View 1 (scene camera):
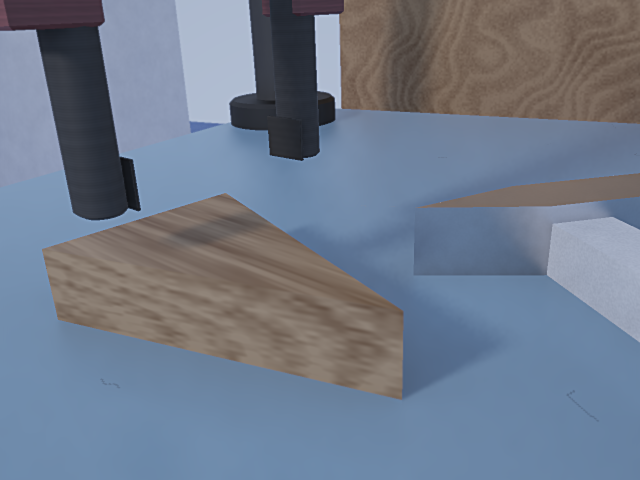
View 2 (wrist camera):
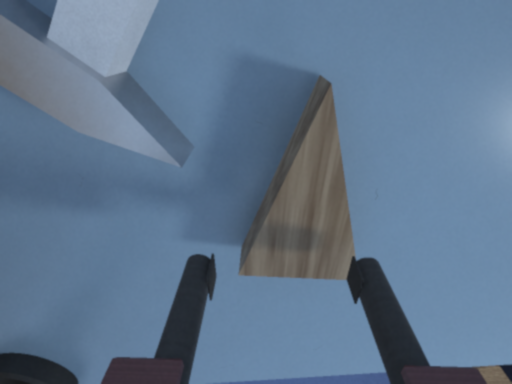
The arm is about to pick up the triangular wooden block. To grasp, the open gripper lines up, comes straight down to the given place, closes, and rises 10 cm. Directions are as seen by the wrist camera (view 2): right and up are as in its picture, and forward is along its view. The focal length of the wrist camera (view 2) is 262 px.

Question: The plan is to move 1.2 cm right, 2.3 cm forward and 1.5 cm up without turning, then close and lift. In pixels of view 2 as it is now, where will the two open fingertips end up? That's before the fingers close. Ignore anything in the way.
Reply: (243, 228) and (356, 230)

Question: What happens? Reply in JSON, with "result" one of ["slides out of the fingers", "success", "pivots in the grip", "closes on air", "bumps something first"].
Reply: {"result": "success"}

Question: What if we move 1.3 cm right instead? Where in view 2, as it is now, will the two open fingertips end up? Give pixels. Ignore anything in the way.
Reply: (241, 264) and (375, 267)

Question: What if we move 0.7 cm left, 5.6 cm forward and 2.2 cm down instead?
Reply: (217, 273) and (309, 275)

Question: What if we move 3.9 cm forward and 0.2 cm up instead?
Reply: (225, 244) and (327, 245)
